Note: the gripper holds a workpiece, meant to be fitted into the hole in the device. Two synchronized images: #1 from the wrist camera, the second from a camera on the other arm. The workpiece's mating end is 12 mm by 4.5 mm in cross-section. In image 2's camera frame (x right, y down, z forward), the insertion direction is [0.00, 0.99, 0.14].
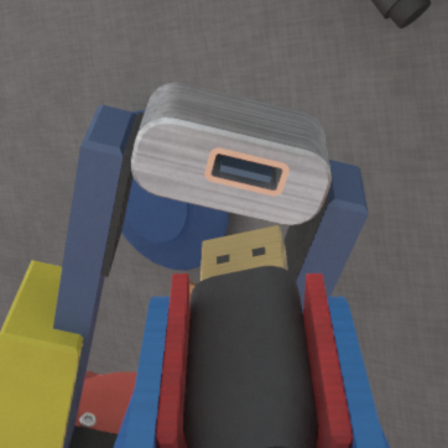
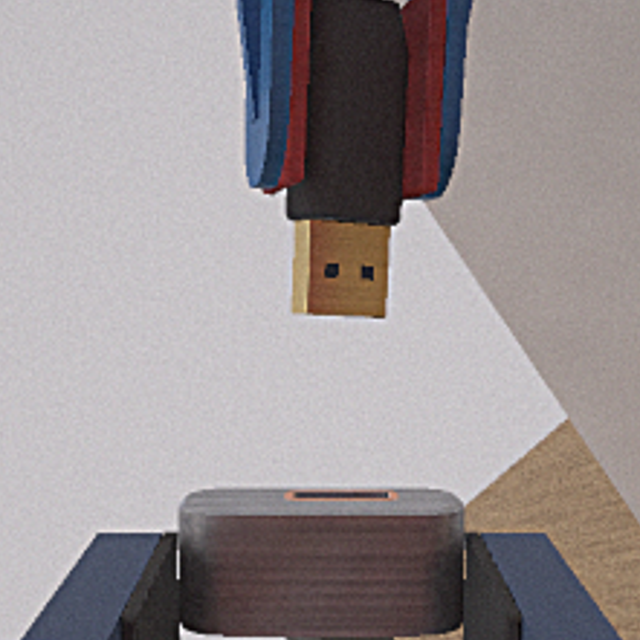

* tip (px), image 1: x=243, y=243
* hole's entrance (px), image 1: x=246, y=172
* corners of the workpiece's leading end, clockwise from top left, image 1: x=201, y=240, x=279, y=223, x=285, y=247, x=209, y=263
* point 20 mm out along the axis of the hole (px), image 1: x=243, y=238
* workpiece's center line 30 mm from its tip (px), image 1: x=249, y=402
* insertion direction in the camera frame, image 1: [0.05, -0.50, 0.87]
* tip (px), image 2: x=339, y=316
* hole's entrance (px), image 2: x=341, y=495
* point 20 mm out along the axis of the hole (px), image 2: x=341, y=342
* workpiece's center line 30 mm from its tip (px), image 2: x=349, y=78
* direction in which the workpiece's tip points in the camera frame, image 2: [-0.04, 0.99, 0.11]
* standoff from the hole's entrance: 23.4 mm
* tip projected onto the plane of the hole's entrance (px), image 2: x=338, y=493
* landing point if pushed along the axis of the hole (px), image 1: x=247, y=164

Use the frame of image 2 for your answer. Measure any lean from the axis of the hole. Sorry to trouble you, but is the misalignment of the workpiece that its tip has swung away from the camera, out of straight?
No

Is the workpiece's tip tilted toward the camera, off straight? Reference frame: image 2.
Yes.

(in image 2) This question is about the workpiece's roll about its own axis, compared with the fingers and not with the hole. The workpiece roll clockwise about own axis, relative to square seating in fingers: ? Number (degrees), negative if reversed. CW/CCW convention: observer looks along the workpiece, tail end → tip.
-15

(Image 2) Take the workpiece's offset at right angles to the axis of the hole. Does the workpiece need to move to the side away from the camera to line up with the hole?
No

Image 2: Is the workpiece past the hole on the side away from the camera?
Yes

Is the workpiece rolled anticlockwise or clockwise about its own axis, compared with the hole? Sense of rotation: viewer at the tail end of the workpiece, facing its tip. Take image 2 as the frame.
anticlockwise

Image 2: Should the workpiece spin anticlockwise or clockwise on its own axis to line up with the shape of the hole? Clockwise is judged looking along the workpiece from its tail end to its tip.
clockwise

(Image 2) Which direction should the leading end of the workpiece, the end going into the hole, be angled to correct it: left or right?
right

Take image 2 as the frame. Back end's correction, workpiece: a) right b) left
b

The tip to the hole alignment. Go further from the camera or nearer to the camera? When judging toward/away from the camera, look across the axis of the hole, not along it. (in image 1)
further

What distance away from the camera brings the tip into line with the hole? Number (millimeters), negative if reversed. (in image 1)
1.6

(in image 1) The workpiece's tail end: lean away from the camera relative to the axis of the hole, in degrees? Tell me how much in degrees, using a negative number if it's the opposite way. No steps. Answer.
-1

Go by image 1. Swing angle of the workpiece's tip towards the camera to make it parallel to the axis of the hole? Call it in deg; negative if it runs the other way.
1
